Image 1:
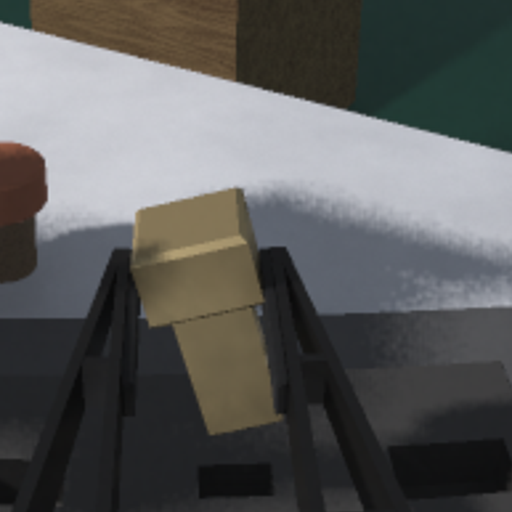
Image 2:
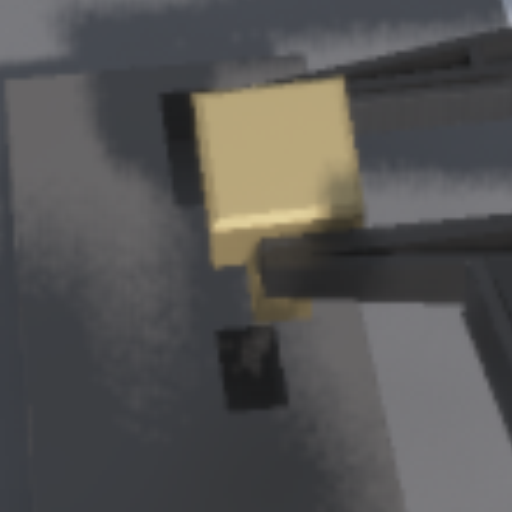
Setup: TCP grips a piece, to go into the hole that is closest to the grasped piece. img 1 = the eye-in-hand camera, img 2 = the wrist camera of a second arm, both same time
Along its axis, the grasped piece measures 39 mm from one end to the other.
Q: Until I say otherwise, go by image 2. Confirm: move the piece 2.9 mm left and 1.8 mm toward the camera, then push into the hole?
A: No. Swing the piece's tail end 14 degrees away from the camera, pivoting on its bottom. Then make that move, and push it straight in.
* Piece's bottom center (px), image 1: [246, 418]
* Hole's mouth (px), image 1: [235, 480]
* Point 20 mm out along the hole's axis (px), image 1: [237, 399]
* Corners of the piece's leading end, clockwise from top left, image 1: [214, 414], [275, 401], [278, 422], [215, 435]
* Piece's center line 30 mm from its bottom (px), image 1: [202, 273]
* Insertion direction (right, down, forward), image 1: [-0.02, 0.90, 0.43]
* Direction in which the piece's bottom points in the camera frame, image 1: [0.23, 0.90, 0.37]
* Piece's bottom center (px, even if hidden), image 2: [276, 278]
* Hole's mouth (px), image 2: [251, 367]
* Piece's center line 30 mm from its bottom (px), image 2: [277, 183]
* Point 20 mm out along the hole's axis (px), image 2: [254, 282]
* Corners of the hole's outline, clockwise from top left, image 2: [214, 330], [274, 324], [289, 406], [227, 412]
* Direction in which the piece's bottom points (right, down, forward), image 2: [0.06, 0.50, 0.86]
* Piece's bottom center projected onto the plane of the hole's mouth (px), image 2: [272, 357]
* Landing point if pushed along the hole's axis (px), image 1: [244, 492]
